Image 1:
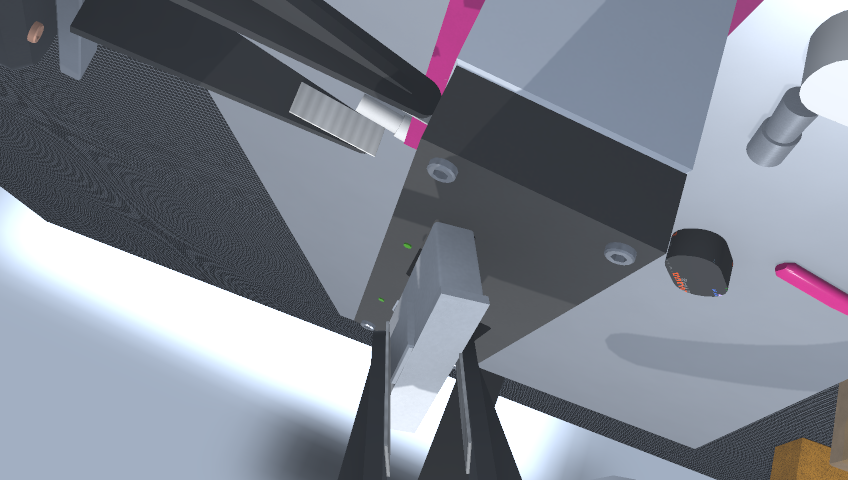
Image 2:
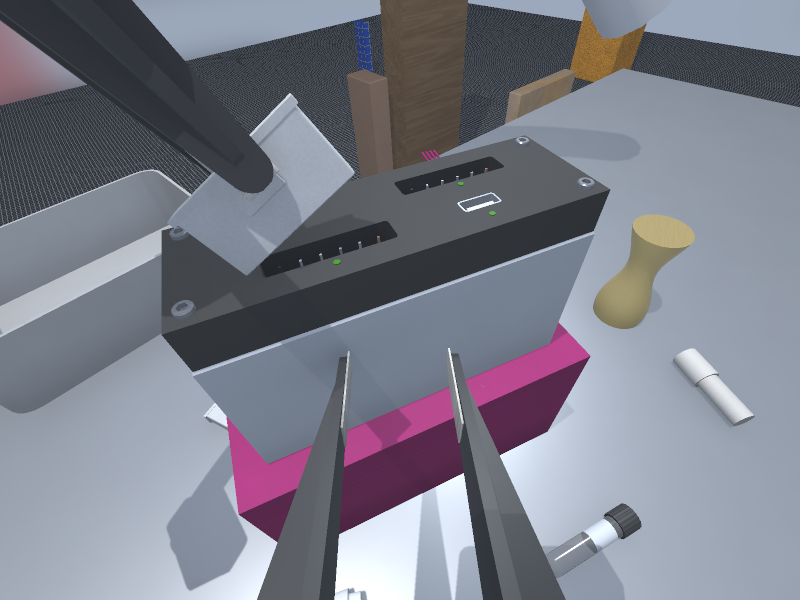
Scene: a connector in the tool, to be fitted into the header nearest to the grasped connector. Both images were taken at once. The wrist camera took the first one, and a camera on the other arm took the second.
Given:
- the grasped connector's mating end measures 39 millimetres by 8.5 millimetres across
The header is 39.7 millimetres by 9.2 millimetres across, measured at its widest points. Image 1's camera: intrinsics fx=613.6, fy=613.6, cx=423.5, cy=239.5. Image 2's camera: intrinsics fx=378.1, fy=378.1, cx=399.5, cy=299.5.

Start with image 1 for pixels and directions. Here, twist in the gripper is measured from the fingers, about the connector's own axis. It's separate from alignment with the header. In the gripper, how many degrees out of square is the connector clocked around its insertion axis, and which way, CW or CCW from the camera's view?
20° CW
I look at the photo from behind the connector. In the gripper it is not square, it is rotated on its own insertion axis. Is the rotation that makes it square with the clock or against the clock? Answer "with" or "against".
against
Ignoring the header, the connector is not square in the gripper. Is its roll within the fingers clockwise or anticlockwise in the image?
Clockwise
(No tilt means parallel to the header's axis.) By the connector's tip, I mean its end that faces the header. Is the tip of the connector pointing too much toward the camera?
No
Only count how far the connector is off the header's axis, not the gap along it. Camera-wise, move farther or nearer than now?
Farther
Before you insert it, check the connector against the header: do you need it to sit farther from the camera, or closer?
Farther
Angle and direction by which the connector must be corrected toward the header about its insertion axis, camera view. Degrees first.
3° counterclockwise
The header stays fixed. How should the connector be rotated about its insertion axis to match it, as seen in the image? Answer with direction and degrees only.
counterclockwise 3 degrees
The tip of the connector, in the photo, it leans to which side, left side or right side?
left
